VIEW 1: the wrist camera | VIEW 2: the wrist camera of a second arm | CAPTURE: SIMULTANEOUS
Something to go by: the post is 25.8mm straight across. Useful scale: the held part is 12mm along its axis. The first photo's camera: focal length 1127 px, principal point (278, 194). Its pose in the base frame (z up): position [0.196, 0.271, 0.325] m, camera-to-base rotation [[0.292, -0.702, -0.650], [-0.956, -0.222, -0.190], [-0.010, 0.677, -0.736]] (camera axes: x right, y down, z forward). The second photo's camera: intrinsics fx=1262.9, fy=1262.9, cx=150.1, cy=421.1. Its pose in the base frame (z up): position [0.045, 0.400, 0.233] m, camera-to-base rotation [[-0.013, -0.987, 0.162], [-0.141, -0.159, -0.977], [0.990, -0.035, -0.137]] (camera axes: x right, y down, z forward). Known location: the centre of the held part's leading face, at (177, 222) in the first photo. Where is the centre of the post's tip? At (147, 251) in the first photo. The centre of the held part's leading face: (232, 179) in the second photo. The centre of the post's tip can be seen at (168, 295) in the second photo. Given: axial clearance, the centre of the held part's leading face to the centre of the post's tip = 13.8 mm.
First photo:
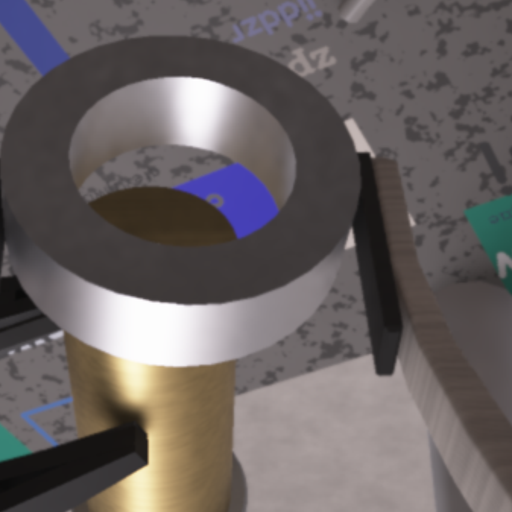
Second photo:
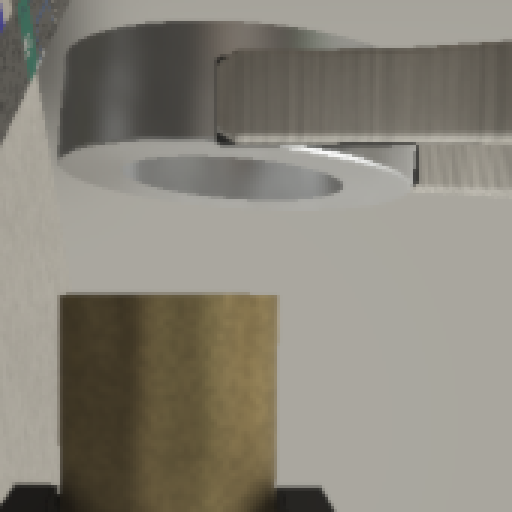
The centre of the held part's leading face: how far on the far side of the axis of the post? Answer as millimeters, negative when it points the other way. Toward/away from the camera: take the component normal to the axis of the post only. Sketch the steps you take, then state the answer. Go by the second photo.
The second photo: leading end at (232, 179), post at (168, 295)
The first photo: leading end at (177, 222), post at (147, 251)
Let g be the gap along the axis, d the offset away from the second photo's camera, and s the offset to the right in the second photo
s ≈ 7.5 mm
In the second photo it looks 13.8 mm out along the axis: 1.0 g - 0.01 d = 13.8
In the first photo it looks 3.9 mm across the axis (right is positive): 1.0 d - 0.04 s = 3.9
Solving: g = 13.8 mm, d = 4.2 mm
Final answer: 4.2
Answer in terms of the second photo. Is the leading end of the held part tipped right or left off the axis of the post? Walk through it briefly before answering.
Leading end at (232, 179)
10 mm back along its center line: (239, 96)
If it were straight, that would be at (233, 94)
The difference has a component of 6.6 px right
At about 8.39 px/mm, that's 6.6 / 8.39 = 0.8 mm
Its back end leans asin(0.8 / 10) = 5° that way, so its leading end points left
Final answer: Left
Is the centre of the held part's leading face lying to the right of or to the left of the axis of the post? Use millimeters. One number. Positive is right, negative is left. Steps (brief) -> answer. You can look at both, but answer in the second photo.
Leading end at (232, 179), post at (168, 295)
Gap along the axis ≈ 13.8 mm
Pushed straight on, it lands at (231, 295)
Its miss has a component of 63.0 px right
Scale that way ≈ 8.39 px/mm
Offset = 63.0 / 8.39 = 7.5 mm
Final answer: 7.5
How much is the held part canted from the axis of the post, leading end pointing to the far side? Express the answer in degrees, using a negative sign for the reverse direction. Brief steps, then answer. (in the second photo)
Leading end at (232, 179)
10 mm back along its center line: (239, 96)
If it were straight, that would be at (233, 94)
The difference has a component of 1.2 px to the far side
At about 1.43 px/mm, that's 1.2 / 1.43 = 0.8 mm
Its back end leans asin(0.8 / 10) = 5° that way, so its leading end points to the near side
Final answer: -5
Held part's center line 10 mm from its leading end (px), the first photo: (182, 170)
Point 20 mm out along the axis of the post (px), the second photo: (169, 122)
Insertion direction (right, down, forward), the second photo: [0.00, 1.00, 0.09]
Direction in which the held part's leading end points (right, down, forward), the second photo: [-0.08, 1.00, 0.01]
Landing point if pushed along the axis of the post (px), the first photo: (178, 292)
